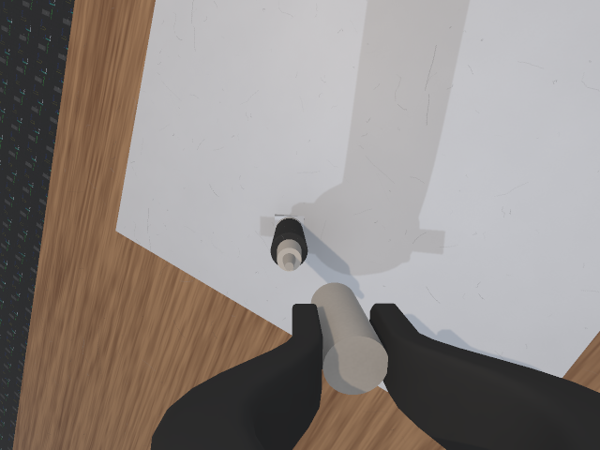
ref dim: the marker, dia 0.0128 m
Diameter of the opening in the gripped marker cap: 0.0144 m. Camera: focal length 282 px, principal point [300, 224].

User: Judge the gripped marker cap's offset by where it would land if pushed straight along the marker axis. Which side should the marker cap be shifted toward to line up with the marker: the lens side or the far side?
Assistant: the lens side

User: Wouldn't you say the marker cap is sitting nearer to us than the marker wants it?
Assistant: No

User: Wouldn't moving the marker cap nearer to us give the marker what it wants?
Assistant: Yes

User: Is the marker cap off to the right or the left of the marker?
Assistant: It's off to the right.

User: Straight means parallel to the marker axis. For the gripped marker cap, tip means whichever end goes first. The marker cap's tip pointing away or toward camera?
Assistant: toward

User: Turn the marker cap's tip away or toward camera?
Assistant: away
